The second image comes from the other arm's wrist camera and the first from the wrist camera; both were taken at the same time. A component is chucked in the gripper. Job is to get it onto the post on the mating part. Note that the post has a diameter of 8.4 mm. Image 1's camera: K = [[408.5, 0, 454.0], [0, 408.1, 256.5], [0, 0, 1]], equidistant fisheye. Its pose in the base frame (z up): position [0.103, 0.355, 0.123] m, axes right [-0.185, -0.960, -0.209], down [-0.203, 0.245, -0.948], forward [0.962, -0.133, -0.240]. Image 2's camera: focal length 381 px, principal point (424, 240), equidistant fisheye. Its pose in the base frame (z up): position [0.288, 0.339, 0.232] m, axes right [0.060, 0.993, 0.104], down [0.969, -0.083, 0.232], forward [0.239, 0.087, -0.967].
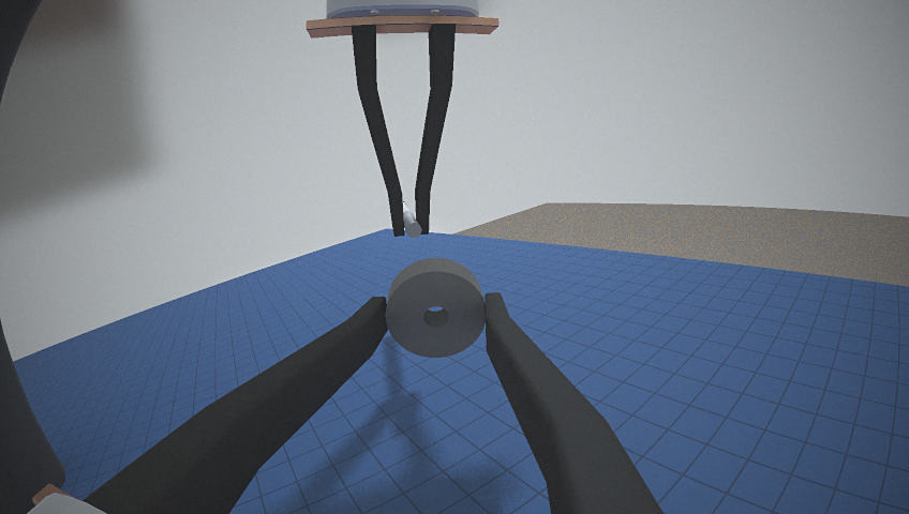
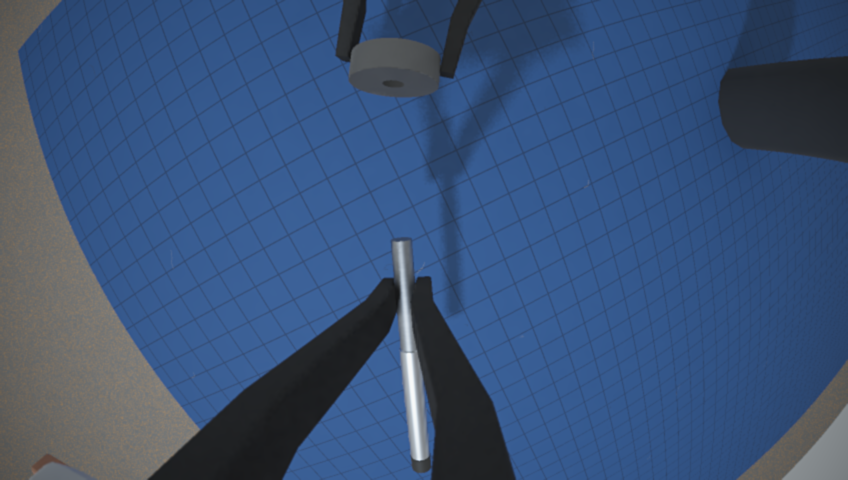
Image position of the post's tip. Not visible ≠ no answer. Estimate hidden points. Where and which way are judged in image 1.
(414, 230)
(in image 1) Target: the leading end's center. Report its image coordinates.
(435, 301)
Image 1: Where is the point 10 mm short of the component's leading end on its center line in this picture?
(436, 313)
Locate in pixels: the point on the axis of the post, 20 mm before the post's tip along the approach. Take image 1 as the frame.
(417, 237)
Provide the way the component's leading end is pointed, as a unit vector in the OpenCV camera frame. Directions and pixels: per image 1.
[-0.07, -0.39, 0.92]
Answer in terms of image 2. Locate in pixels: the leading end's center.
(393, 84)
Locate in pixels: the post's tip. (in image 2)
(401, 239)
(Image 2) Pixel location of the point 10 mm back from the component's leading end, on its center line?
(395, 62)
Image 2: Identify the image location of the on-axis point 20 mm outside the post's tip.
(397, 187)
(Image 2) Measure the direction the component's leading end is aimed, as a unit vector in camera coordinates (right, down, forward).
[-0.07, 1.00, 0.06]
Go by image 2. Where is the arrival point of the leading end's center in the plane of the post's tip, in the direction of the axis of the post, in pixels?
(403, 230)
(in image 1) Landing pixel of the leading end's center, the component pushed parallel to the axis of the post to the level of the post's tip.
(418, 263)
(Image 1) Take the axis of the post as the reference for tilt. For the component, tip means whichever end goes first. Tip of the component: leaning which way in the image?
Right
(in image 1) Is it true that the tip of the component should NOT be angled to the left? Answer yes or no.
no
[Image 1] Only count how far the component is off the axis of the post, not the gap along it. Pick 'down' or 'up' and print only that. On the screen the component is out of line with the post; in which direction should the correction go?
up
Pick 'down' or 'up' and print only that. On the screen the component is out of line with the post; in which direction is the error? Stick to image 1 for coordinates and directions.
down
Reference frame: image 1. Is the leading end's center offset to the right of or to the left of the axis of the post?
right
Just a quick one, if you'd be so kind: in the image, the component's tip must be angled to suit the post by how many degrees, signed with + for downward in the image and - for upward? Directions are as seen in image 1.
+9°
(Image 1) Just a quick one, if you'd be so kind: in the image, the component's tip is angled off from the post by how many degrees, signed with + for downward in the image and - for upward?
-9°
